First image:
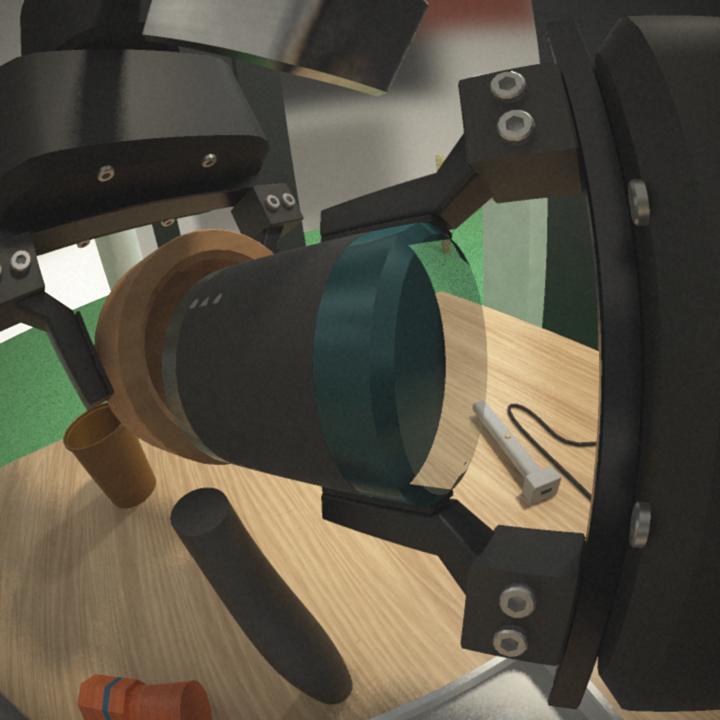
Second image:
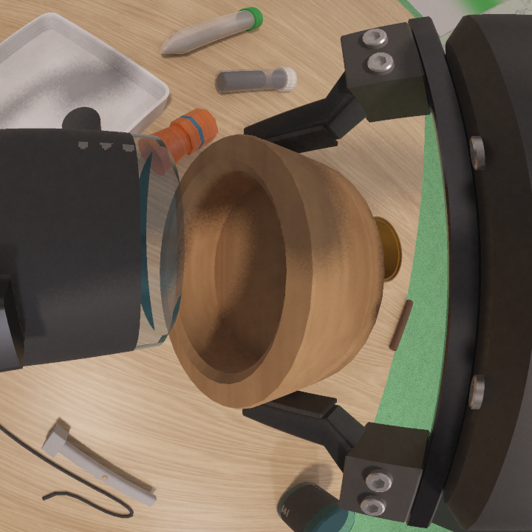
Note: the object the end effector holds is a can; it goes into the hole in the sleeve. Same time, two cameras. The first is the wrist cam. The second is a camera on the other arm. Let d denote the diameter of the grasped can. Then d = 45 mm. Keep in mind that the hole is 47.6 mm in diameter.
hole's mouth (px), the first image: (230, 345)
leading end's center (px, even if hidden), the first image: (242, 365)
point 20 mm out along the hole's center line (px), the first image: (278, 339)
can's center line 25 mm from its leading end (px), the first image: (327, 364)
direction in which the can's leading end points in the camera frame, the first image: [-0.86, 0.00, 0.52]
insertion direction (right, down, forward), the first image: [-0.81, 0.03, 0.59]
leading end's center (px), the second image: (150, 241)
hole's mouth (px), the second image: (206, 271)
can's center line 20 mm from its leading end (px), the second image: (60, 244)
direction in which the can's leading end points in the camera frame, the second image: [0.76, -0.07, 0.64]
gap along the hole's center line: 12.6 mm
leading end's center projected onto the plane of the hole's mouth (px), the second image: (200, 244)
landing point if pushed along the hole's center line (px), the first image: (215, 366)
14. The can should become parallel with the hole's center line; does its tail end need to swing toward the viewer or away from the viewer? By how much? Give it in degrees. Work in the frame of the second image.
3° toward
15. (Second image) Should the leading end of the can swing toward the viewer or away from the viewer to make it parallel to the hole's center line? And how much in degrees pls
3° away
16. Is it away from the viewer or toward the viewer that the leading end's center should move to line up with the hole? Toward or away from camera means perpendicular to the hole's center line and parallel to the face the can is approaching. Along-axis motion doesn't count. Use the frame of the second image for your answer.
toward
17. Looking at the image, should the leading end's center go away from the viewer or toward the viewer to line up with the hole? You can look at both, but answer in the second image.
toward
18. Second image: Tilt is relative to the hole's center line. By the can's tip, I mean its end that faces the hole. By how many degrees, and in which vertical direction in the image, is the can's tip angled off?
4° up
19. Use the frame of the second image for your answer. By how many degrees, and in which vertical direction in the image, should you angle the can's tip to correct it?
4° down
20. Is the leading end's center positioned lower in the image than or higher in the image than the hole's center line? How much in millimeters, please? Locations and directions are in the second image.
6.3 mm higher
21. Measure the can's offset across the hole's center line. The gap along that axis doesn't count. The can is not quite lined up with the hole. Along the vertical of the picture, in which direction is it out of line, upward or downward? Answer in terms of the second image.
Upward
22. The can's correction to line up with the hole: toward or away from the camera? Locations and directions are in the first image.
Away
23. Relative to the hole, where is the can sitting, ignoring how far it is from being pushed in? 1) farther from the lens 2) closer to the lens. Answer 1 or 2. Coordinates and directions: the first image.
2
